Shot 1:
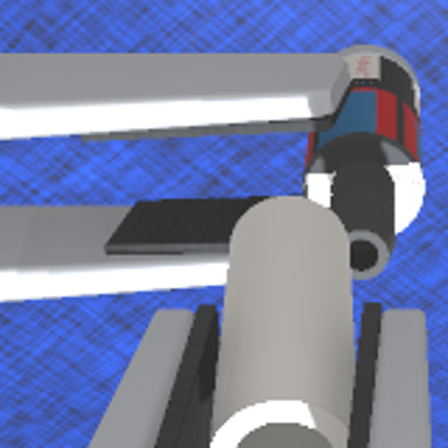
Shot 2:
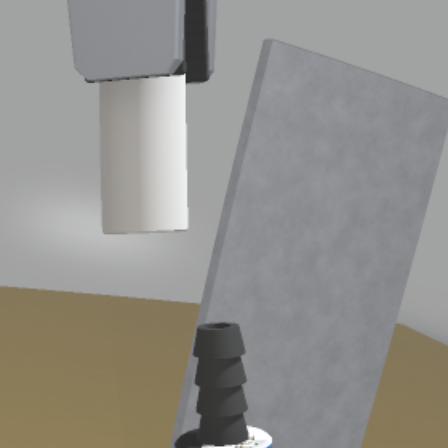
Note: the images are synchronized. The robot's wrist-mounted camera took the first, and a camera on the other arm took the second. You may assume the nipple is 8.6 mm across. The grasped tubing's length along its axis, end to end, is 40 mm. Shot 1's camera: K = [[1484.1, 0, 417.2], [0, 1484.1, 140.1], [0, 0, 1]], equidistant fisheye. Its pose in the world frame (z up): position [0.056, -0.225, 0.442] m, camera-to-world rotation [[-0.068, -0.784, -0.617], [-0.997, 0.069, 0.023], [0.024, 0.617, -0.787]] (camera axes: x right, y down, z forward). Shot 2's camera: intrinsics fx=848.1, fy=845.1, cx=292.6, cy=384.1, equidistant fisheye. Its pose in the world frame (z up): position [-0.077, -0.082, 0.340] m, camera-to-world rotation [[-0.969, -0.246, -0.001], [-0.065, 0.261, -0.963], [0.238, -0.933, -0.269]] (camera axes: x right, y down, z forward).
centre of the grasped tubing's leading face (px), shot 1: (289, 248)
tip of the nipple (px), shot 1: (360, 255)
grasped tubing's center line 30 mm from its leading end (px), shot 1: (286, 399)
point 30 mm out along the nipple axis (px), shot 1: (356, 389)
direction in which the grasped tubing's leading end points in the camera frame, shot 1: [-0.06, -0.39, 0.92]
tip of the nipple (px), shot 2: (218, 326)
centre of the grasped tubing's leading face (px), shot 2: (145, 232)
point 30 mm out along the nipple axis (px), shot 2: (211, 137)
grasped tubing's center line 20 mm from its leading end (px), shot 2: (142, 101)
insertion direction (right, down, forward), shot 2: [0.02, 0.97, 0.25]
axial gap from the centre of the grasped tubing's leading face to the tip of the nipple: 15.8 mm
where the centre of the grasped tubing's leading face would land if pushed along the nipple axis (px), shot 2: (150, 334)
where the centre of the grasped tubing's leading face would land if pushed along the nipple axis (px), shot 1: (297, 187)

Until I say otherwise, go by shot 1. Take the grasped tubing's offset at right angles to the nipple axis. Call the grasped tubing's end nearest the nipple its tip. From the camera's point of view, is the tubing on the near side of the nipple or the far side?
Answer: The near side.

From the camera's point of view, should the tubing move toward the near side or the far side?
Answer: Toward the far side.

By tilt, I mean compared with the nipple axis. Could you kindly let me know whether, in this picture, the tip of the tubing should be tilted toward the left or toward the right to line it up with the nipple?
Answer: The tip should be tilted toward the right.

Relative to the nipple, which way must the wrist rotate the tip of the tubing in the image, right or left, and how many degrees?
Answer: Right, 3 degrees

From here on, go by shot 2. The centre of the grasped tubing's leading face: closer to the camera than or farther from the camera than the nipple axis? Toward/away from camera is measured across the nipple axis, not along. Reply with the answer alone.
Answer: closer

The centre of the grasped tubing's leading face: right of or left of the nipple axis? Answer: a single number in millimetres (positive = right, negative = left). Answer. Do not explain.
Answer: -10.7

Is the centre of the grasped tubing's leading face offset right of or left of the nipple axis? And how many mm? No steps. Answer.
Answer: left, 10.7 mm

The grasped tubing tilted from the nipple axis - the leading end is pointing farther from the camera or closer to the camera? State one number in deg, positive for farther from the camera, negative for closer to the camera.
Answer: -2
